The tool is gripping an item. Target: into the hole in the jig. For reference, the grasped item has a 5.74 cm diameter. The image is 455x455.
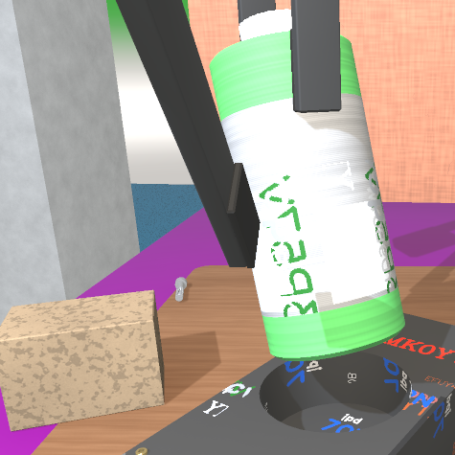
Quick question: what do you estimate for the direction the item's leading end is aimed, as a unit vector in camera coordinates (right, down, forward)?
[0.19, 0.98, 0.08]

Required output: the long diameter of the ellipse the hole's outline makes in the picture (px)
152 px

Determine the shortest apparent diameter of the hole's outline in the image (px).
82 px

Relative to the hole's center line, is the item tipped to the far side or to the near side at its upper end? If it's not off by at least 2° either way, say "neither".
Far side

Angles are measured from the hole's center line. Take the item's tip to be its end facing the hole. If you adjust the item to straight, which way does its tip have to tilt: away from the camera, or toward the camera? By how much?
Away from the camera, 15 degrees

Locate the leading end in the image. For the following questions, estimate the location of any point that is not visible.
[338, 340]

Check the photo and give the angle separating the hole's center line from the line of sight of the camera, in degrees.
59°

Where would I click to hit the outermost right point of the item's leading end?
[400, 327]

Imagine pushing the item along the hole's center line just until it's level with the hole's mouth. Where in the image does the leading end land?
[339, 383]

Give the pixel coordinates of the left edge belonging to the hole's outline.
[259, 389]

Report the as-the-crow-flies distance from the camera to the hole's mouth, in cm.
25.8 cm

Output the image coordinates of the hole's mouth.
[336, 386]

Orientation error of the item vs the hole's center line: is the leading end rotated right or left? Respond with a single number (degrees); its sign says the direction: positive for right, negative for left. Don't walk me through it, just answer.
+10

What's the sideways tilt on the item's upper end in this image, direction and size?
Left, 10°

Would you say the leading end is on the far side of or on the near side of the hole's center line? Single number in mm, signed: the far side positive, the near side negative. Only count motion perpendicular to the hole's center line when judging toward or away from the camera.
+2

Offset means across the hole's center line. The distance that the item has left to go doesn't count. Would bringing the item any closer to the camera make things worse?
No

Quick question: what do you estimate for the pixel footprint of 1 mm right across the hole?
2.3

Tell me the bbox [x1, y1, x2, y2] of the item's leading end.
[275, 322, 400, 361]

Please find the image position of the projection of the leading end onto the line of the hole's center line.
[335, 342]

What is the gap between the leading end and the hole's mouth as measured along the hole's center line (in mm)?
21 mm
